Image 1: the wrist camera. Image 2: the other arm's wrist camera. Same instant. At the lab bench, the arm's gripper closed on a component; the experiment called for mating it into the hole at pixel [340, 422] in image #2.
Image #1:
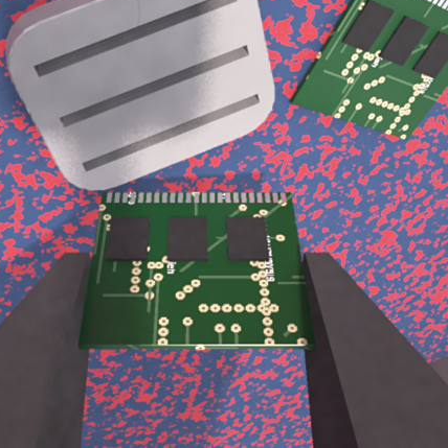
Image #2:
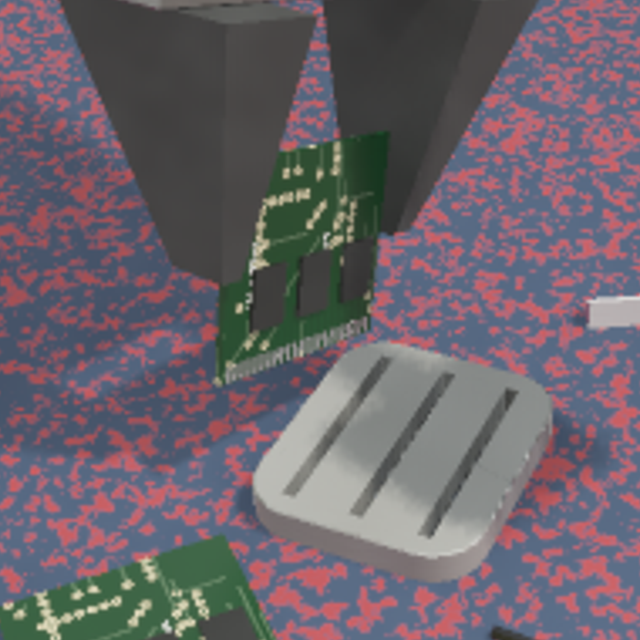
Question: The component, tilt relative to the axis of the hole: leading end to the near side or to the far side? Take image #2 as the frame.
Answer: near side
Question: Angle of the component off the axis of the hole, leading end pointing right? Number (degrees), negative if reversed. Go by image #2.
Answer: -9
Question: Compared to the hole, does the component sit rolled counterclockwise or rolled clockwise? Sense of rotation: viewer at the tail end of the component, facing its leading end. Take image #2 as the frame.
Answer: clockwise
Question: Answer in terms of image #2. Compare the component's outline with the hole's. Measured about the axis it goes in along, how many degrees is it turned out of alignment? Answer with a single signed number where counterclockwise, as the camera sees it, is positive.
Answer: -14 degrees
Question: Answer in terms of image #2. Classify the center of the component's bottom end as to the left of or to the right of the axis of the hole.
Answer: left
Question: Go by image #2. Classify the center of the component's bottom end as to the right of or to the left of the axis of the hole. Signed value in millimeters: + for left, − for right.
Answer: 8.1
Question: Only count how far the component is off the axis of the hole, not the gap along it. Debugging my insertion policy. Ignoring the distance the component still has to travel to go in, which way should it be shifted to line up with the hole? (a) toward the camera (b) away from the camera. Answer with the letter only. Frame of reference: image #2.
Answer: a
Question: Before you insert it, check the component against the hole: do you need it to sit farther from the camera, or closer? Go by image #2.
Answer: Closer
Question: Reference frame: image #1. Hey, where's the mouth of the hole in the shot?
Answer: (172, 132)
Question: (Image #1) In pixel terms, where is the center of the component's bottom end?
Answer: (196, 193)
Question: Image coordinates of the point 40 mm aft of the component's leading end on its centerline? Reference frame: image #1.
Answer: (196, 327)
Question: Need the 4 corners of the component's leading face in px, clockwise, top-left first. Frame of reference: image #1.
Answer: (104, 191), (289, 191), (288, 196), (104, 196)
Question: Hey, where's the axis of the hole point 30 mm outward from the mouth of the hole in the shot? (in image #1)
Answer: (206, 204)
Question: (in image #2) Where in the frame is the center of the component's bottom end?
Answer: (296, 356)
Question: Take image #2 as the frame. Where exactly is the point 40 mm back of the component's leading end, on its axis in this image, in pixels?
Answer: (310, 170)
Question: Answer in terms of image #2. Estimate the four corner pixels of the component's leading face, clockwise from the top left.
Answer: (216, 384), (363, 329), (368, 331), (221, 386)
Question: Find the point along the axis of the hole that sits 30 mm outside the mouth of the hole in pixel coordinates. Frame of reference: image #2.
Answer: (331, 311)
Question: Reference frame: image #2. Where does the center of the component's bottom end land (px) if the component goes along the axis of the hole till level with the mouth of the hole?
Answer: (302, 411)
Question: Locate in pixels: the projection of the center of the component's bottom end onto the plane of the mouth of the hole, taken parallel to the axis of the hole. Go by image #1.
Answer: (180, 158)
